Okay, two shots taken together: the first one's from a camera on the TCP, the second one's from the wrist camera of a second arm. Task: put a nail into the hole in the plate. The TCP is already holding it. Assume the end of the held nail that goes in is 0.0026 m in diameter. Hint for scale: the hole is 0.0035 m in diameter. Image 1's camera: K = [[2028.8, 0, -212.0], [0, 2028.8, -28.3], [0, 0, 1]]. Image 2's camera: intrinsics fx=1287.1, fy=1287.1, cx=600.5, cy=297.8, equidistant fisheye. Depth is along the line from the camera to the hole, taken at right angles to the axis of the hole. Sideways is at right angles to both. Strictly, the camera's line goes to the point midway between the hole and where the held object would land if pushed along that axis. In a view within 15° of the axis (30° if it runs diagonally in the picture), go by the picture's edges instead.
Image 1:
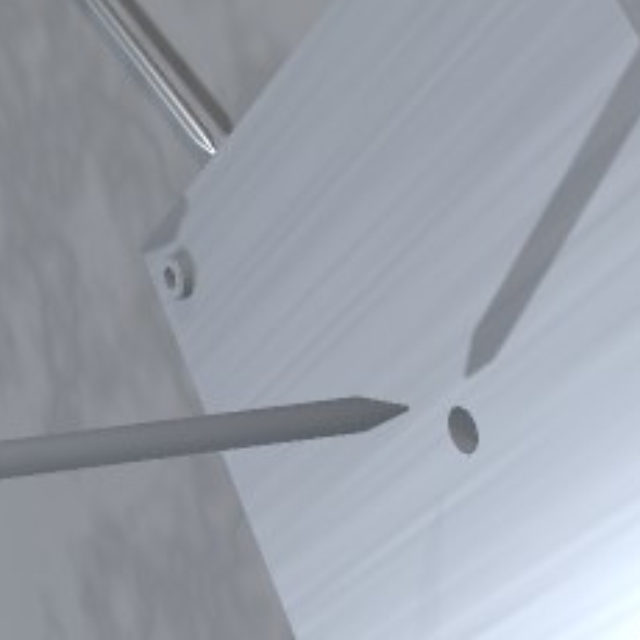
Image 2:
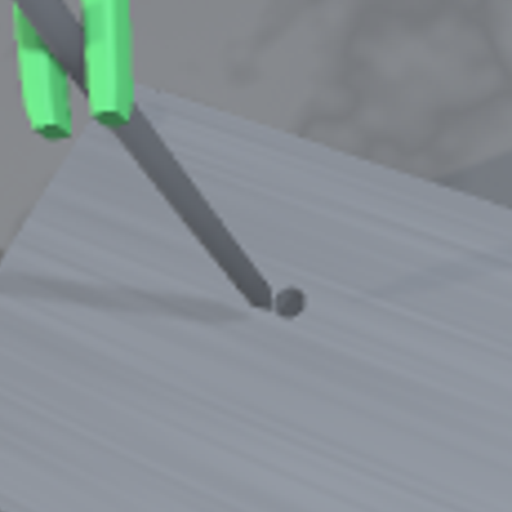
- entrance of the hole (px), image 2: (289, 302)
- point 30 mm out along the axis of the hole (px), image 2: (202, 146)
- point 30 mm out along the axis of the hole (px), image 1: (103, 510)
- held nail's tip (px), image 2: (270, 308)
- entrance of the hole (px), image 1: (463, 430)
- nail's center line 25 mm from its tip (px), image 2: (190, 205)
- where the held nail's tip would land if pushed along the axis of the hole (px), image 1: (447, 399)
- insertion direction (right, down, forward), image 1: [0.94, -0.12, 0.32]

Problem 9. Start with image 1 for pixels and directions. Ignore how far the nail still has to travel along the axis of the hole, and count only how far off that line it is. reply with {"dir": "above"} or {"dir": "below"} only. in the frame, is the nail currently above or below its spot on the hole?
{"dir": "above"}
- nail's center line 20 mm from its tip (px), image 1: (160, 439)
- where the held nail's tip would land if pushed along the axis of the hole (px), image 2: (279, 323)

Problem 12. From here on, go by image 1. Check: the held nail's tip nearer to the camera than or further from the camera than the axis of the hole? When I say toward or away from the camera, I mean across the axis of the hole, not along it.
further
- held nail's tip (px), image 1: (408, 408)
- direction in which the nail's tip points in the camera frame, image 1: [0.97, -0.06, 0.24]
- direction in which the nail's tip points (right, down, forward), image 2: [0.04, 0.36, 0.93]

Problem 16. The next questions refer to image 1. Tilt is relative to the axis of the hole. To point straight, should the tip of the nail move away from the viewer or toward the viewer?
away

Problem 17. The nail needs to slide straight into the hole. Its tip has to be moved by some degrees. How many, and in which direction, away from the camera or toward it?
3 degrees, away from the camera.

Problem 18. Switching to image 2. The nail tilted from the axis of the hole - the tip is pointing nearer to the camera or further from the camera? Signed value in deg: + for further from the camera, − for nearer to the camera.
4
